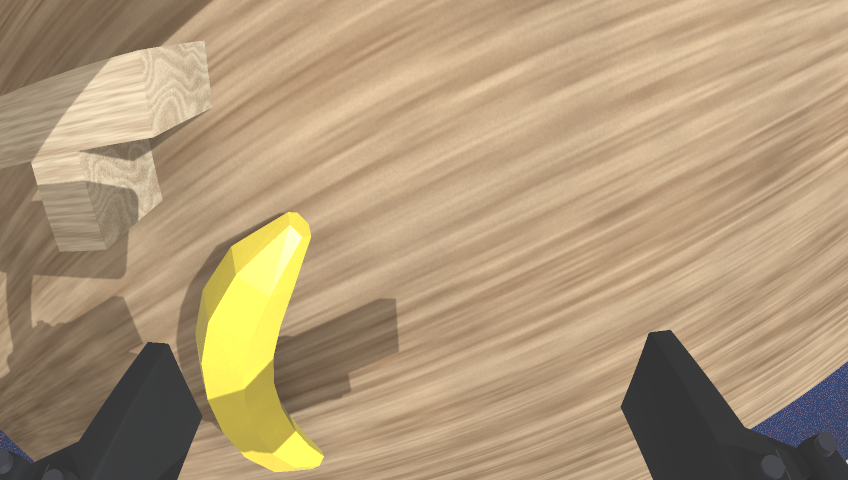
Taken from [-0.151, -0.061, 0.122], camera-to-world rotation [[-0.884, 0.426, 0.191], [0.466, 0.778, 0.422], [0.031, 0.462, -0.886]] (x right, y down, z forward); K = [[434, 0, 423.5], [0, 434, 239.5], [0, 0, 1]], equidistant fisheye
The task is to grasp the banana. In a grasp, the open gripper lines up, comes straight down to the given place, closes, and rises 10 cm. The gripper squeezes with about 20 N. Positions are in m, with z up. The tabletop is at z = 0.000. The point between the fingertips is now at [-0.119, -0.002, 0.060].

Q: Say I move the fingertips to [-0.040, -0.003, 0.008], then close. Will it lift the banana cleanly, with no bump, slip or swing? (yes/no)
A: yes

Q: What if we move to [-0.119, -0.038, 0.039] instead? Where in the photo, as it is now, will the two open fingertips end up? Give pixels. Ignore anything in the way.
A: [130, 220] and [563, 206]

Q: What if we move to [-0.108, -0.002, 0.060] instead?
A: [160, 394] and [590, 393]

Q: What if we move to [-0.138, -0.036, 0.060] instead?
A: [136, 227] and [693, 214]

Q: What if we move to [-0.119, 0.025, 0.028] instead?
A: [286, 366] and [608, 353]

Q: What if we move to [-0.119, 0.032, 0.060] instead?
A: [281, 464] and [651, 440]
